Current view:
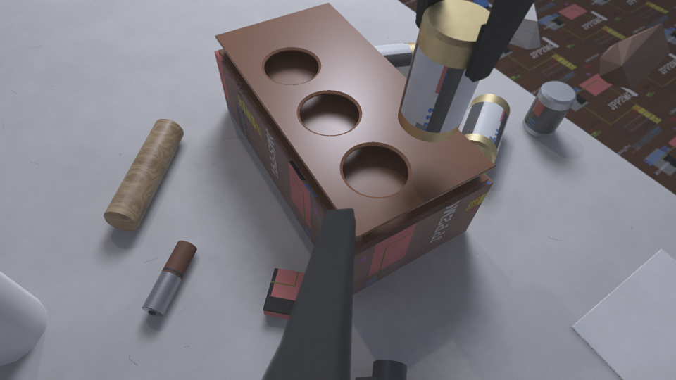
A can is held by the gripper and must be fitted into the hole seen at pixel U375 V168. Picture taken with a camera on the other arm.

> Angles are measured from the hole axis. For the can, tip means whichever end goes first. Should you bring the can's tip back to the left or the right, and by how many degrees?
The right, 2°

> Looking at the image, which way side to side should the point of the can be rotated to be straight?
Right

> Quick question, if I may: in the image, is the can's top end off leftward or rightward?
It is off 2° rightward.

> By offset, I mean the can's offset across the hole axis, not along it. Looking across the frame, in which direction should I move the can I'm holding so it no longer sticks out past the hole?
To the left.

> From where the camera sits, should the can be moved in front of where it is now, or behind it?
in front
